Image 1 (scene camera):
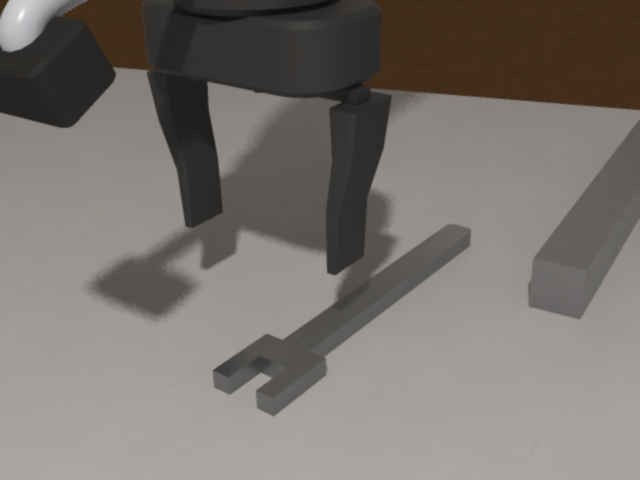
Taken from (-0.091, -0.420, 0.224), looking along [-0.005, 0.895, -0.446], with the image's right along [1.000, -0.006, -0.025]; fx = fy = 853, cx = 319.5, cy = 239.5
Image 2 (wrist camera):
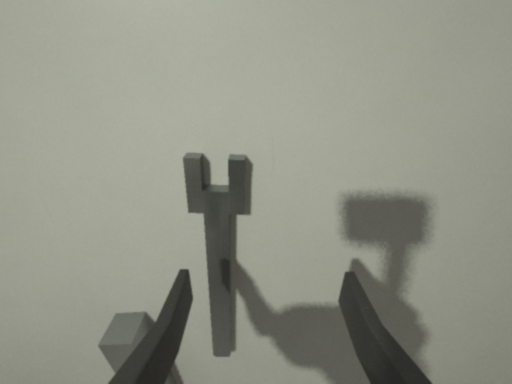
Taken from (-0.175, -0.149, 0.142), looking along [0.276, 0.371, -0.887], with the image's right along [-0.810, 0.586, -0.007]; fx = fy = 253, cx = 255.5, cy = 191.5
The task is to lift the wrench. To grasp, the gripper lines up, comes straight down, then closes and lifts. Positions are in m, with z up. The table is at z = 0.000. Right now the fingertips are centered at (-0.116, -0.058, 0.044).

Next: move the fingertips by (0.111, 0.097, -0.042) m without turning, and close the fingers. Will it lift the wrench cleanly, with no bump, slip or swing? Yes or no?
No

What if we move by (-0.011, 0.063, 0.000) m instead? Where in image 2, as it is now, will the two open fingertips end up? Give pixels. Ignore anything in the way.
(273, 336) and (403, 338)

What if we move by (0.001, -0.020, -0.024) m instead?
(176, 234) and (313, 236)

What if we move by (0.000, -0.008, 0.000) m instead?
(180, 275) and (333, 277)

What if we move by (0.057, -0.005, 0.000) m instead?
(115, 319) and (251, 321)
